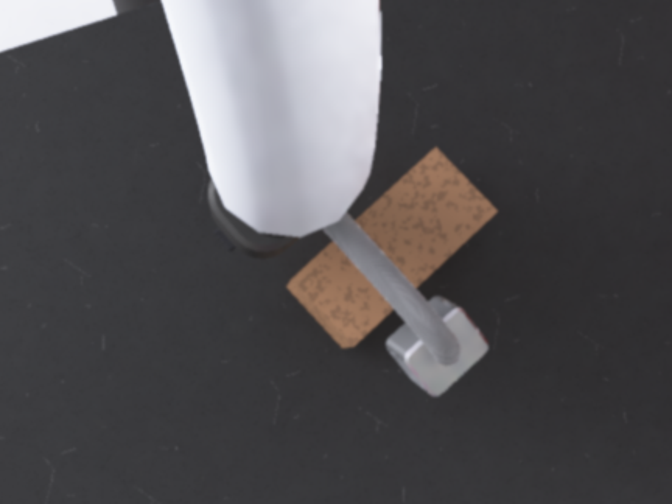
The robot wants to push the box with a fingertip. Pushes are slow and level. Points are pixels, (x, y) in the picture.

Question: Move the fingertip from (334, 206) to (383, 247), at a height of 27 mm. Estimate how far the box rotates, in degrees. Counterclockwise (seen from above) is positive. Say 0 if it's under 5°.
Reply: 0
